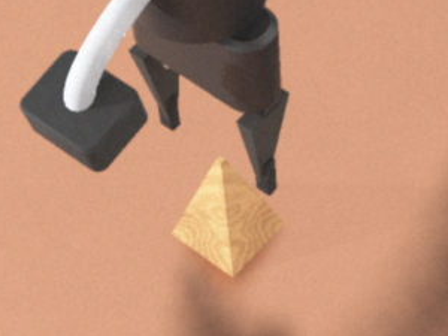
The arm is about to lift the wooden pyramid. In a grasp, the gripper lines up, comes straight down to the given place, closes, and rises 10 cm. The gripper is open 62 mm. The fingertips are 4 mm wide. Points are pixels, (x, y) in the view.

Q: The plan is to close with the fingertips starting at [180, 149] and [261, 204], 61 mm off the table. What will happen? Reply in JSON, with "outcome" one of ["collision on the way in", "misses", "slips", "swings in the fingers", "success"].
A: {"outcome": "success"}
